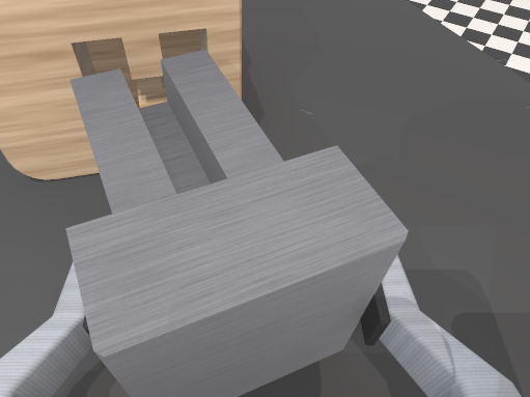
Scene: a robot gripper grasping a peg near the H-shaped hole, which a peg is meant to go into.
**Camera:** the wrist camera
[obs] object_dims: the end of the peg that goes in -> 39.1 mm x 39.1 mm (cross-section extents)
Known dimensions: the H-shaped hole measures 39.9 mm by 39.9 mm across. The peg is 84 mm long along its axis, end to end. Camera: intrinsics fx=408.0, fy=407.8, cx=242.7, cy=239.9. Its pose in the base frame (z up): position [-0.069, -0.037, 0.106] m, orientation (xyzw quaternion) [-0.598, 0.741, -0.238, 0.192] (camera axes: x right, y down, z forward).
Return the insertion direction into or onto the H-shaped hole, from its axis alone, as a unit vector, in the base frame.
[1.00, 0.00, 0.00]
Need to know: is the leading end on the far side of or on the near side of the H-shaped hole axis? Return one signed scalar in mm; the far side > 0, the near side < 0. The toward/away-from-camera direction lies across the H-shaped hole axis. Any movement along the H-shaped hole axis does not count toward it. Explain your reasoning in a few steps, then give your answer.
Leading end at [151, 118], H-shaped hole at [152, 94]
Gap along the axis ≈ 11.8 mm
Pushed straight in, it lands at [148, 96]
Its miss has a component of 2.5 px to the far side
Scale that way ≈ 2.62 px/mm
Offset = 2.5 / 2.62 = 1.0 mm
=> 1.0
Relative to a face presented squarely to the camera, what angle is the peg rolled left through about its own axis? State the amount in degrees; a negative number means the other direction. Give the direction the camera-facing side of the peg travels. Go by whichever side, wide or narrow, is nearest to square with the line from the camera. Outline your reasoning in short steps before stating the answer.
Across its leading end, its midline runs from [94, 133] to [205, 105]
Square to the camera, that would run from [98, 142] to [203, 96]
So it's rolled about 11° right
=> -11
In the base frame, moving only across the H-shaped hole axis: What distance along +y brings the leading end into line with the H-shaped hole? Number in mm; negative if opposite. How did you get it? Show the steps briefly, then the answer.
Move right ≈ 1.3 mm, along [0.00, -1.00, -0.06]
Move to the far side ≈ -1.0 mm, along [0.00, 0.06, -1.00]
y: 1.3 × -1.0 + -1.0 × 0.06 = -1.4 mm
=> -1.4
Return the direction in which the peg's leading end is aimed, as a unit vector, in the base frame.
[0.98, 0.19, 0.00]
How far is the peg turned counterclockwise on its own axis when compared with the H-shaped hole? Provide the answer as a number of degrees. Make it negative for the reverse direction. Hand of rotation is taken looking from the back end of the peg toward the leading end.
0
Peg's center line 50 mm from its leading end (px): [205, 233]
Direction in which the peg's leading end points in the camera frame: [-0.40, -0.75, 0.53]
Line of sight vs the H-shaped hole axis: 34°
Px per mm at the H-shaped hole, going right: 3.0
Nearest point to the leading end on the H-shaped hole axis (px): [155, 115]
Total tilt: 11°
